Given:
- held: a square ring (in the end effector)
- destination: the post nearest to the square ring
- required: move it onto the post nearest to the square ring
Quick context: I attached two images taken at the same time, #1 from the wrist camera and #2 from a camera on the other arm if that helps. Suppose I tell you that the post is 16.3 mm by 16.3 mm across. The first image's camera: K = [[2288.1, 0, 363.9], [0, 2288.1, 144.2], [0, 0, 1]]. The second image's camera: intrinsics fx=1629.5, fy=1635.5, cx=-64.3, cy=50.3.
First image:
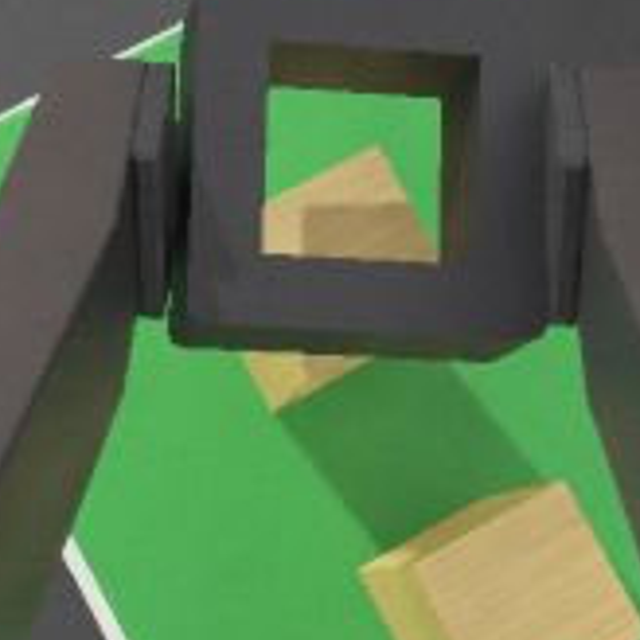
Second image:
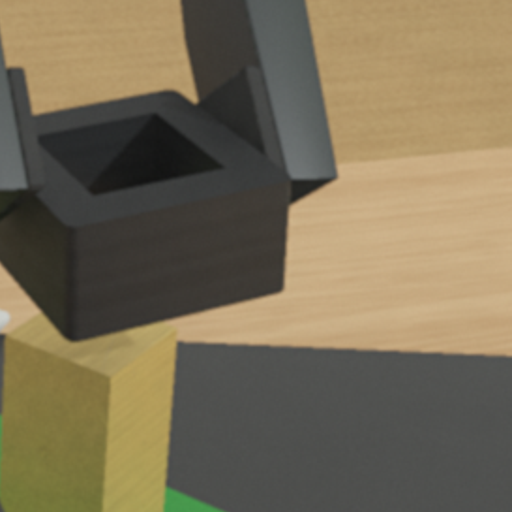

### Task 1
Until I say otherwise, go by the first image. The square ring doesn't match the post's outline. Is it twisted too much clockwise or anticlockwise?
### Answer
clockwise
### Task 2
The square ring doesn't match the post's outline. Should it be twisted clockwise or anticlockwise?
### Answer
anticlockwise
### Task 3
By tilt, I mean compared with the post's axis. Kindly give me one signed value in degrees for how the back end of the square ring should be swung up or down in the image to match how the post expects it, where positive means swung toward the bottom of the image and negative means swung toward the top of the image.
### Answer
+2°
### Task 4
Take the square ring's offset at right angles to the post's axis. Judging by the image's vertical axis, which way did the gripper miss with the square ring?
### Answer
Up
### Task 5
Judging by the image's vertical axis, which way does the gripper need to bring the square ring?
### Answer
Down
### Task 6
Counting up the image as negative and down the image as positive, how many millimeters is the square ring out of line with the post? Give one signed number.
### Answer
-4.6 mm
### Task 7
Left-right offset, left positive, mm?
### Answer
1.5 mm
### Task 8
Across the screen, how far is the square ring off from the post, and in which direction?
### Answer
1.5 mm to the left
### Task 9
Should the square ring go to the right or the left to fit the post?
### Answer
It should go to the right.
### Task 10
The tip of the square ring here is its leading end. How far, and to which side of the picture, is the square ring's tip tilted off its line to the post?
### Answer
4° to the left
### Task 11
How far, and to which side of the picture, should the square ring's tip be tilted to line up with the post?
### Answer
4° to the right
